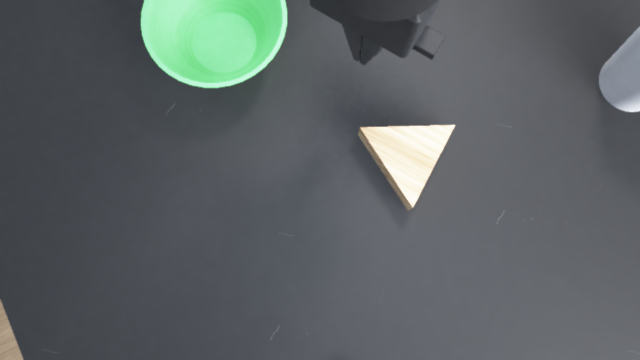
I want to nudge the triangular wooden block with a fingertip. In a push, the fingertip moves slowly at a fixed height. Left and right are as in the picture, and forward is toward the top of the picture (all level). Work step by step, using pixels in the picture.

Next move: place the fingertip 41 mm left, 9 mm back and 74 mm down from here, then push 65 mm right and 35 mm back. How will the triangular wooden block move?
Center of mass: [406, 156]
Path: [306, 102] to [386, 144]
Looking along the push, its line passes 1 mm left of the center of mass.
That leaves almost no lever to turn it.
Answer: It slides along with almost no turn.
